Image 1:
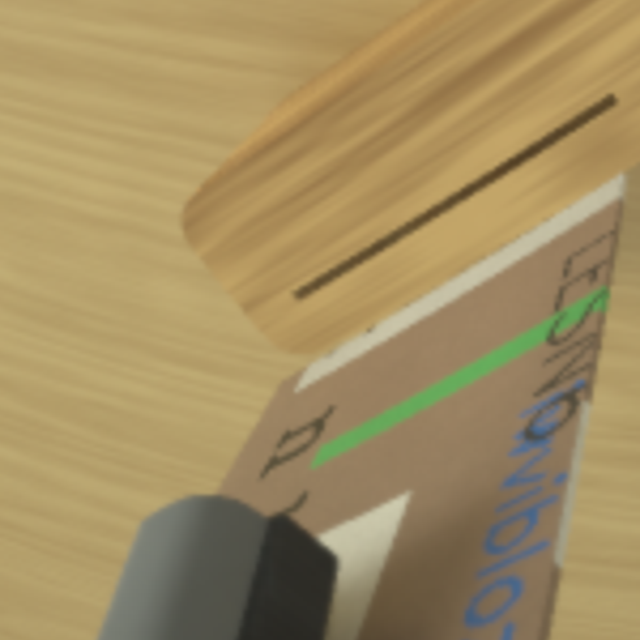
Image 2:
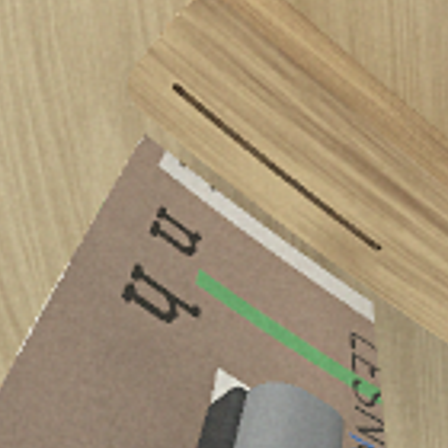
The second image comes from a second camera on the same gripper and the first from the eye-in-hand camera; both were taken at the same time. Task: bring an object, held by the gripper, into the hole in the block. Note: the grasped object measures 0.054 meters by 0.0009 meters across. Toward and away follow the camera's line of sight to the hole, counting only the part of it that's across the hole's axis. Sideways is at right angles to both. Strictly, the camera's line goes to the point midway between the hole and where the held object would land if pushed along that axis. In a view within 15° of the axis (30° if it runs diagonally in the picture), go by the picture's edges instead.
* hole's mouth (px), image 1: x=445, y=205
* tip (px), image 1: x=443, y=288
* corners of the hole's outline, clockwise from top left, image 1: x=294, y=291, x=607, y=95, x=614, y=105, x=301, y=299
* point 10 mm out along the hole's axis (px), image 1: x=429, y=239
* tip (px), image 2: x=260, y=225
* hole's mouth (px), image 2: x=279, y=172
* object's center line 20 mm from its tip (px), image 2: x=250, y=281
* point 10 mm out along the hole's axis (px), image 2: x=276, y=193
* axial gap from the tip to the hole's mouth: 16 mm
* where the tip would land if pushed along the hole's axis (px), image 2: x=266, y=188
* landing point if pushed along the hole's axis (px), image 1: x=468, y=230

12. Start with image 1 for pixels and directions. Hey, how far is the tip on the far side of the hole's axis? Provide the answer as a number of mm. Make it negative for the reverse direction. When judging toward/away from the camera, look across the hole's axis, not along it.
+2

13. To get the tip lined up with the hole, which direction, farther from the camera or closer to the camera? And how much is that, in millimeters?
2 mm closer

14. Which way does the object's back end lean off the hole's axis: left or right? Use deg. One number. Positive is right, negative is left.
0.0

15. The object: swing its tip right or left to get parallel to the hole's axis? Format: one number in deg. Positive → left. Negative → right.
0.0

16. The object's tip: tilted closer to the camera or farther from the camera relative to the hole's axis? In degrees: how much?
0.0 degrees

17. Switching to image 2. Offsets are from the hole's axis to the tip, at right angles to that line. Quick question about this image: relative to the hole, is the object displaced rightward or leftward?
It's displaced leftward.

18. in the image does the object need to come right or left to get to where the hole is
right
